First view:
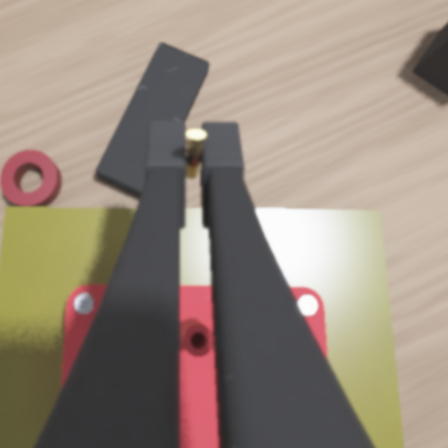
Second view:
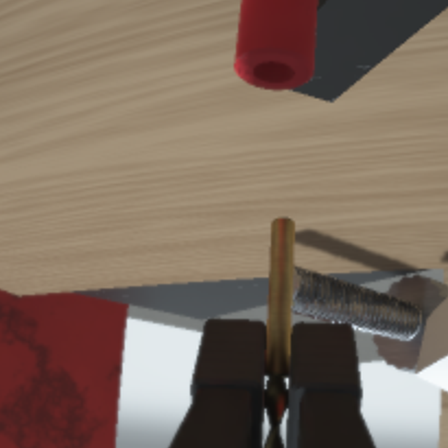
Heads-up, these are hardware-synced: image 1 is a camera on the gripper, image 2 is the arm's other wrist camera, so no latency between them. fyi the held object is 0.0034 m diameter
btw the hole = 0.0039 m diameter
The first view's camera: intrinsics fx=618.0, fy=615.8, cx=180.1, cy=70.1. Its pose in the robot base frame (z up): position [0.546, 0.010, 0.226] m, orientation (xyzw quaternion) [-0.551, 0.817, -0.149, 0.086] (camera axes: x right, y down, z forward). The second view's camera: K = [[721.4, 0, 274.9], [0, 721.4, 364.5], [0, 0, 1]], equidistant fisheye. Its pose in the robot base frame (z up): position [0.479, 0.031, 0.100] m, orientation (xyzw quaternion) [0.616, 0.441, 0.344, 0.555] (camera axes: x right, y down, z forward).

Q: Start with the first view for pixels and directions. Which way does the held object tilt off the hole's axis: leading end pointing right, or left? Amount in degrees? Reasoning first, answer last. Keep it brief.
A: Leading end at [191, 173]
50 mm back along its center line: [195, 135]
If it were straight, that would be at [202, 124]
The difference has a component of 6.4 px left
At about 5.4 px/mm, that's 6.4 / 5.4 = 1.2 mm
Its rear end leans asin(1.2 / 50) = 1° that way, so its leading end points right
Final answer: Right, 1 degree

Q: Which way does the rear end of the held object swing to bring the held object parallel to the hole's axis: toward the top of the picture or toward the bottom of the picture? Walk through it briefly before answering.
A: Leading end at [191, 173]
50 mm back along its center line: [195, 135]
If it were straight, that would be at [202, 124]
The difference has a component of 11.0 px toward the bottom of the picture
At about 5.25 px/mm, that's 11.0 / 5.25 = 2.1 mm
Its rear end leans asin(2.1 / 50) = 2° that way, so its leading end points toward the top of the picture
Final answer: Up

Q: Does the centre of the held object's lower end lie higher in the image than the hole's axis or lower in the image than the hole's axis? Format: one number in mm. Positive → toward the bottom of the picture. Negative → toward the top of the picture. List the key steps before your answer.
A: Leading end at [191, 173], hole at [198, 340]
Gap along the axis ≈ 0.2 mm
Pushed straight in, it lands at [191, 173]
Its miss has a component of 167.0 px toward the top of the picture
Scale that way ≈ 4.13 px/mm
Offset = 167.0 / 4.13 = 40.4 mm
Final answer: -40.4

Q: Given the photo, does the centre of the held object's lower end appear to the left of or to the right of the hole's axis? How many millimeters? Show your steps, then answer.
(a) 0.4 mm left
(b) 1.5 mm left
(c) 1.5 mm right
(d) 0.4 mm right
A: Leading end at [191, 173], hole at [198, 340]
Gap along the axis ≈ 0.2 mm
Pushed straight in, it lands at [191, 173]
Its miss has a component of 5.8 px left
Scale that way ≈ 3.98 px/mm
Offset = 5.8 / 3.98 = 1.5 mm
Final answer: b
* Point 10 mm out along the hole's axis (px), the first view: [200, 343]
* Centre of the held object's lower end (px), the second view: [283, 220]
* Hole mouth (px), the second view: [273, 72]
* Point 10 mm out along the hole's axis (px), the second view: [266, 168]
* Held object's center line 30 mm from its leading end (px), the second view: [275, 428]
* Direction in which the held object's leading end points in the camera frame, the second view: [0.04, -0.98, 0.19]
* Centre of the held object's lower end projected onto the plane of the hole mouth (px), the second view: [283, 219]

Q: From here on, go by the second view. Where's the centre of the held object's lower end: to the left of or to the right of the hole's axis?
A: Right
